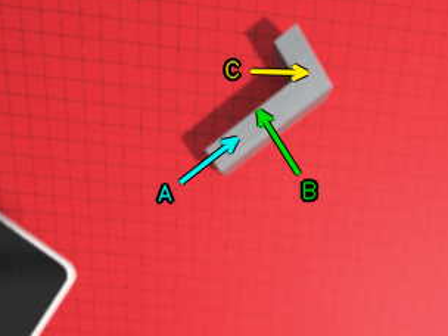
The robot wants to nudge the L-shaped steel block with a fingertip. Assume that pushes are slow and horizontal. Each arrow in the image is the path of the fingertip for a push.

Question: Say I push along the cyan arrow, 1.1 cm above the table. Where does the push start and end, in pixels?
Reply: From (181, 181) to (235, 139)

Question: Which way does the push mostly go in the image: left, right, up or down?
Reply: right

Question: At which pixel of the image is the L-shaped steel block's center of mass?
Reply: (273, 110)

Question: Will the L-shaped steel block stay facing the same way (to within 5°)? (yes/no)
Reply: yes
